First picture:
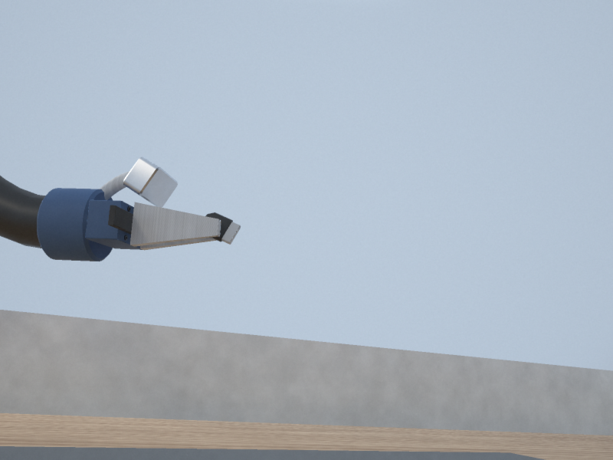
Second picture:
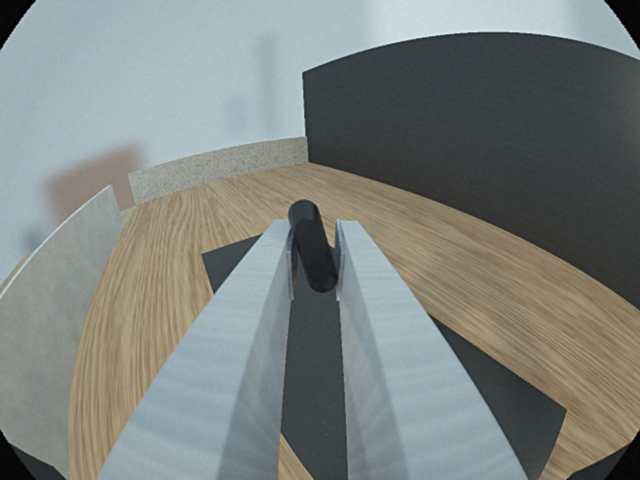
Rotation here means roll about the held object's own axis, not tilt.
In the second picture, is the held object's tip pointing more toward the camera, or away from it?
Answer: away
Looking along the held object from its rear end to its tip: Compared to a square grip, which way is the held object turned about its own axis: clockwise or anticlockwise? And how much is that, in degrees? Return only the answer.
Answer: anticlockwise, 17°
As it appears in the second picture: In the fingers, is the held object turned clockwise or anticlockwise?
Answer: anticlockwise
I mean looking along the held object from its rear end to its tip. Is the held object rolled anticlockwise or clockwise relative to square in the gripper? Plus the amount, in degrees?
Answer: anticlockwise, 17°
